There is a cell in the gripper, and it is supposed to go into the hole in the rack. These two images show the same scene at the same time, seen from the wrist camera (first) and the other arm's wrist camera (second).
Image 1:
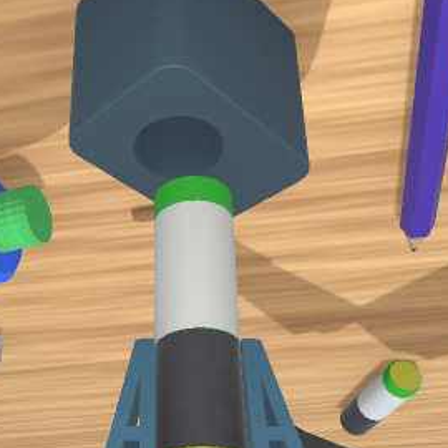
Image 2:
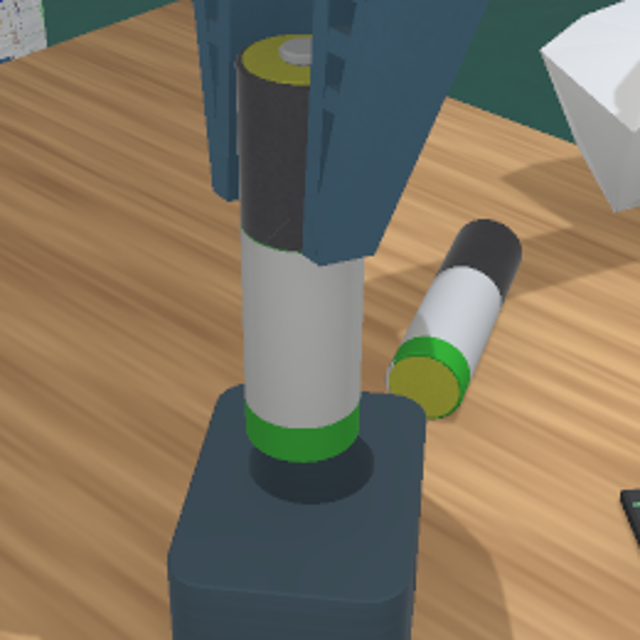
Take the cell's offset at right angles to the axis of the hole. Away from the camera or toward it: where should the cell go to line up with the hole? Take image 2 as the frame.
Away from it
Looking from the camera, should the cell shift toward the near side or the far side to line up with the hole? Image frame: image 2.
Far side
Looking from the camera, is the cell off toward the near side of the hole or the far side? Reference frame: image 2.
Near side
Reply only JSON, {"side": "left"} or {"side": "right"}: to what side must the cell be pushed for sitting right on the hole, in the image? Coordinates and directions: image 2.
{"side": "right"}
